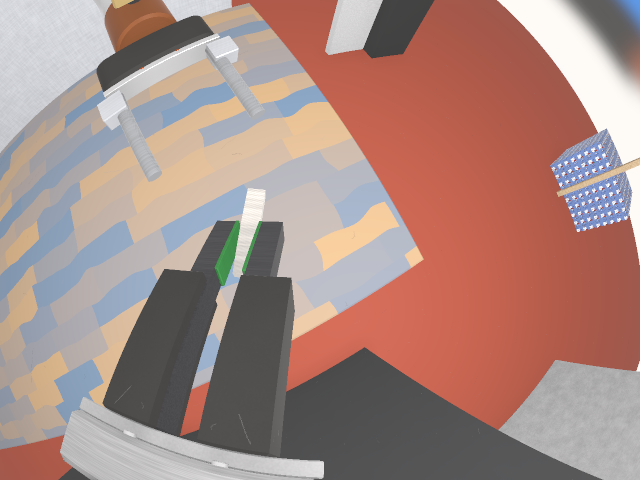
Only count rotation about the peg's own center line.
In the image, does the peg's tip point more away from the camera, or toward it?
away

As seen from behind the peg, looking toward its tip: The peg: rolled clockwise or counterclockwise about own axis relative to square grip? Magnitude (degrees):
10° clockwise
